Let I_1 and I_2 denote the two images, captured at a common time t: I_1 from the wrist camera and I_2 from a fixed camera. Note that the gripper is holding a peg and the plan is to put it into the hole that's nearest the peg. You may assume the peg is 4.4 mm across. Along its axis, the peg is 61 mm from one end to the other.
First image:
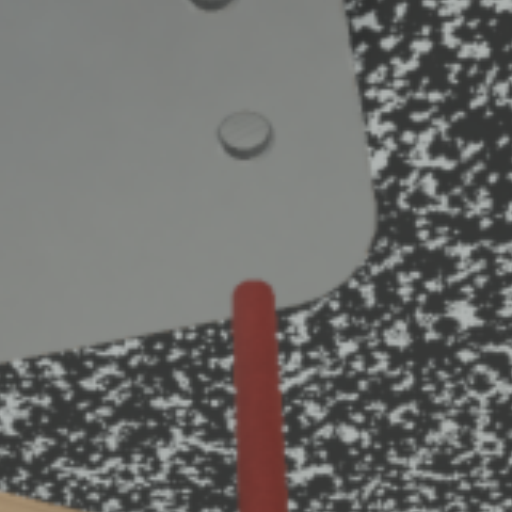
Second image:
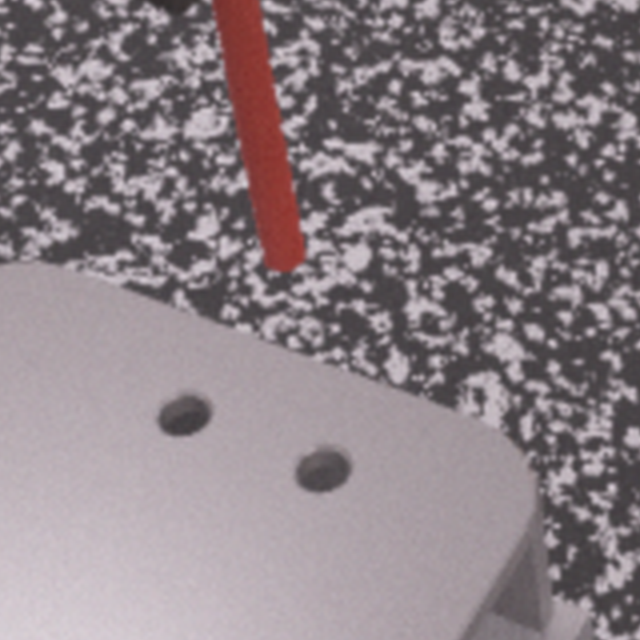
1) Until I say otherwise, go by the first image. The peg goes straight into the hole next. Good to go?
Yes. It's lined up and straight, so push it straight in.
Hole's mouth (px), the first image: (245, 138)
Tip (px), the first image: (253, 296)
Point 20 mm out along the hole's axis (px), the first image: (249, 227)
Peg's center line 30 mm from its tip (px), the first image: (261, 479)
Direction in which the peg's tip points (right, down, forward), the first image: [0.03, -0.68, 0.73]
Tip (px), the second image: (284, 257)
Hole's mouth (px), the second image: (322, 467)
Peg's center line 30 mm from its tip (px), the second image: (241, 34)
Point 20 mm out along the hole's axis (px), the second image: (298, 343)
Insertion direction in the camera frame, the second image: [0.12, 0.81, 0.58]
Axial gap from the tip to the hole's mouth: 33 mm
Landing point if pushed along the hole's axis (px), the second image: (325, 469)
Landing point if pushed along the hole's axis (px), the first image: (245, 142)
